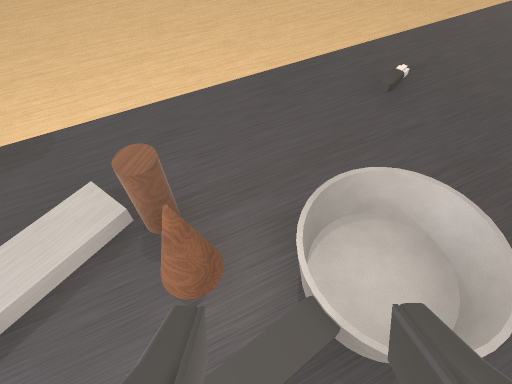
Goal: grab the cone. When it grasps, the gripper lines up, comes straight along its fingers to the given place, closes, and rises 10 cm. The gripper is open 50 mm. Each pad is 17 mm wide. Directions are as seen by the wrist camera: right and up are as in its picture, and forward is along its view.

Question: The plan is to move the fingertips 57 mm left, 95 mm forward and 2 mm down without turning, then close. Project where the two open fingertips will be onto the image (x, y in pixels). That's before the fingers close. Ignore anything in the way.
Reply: (135, 262) and (220, 261)

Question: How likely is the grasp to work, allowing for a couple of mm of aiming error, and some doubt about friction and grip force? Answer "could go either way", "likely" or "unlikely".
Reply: could go either way

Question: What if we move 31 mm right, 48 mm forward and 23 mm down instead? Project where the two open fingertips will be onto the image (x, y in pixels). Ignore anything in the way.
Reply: (295, 335) and (411, 334)

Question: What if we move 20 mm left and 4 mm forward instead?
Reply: (140, 327) and (314, 325)
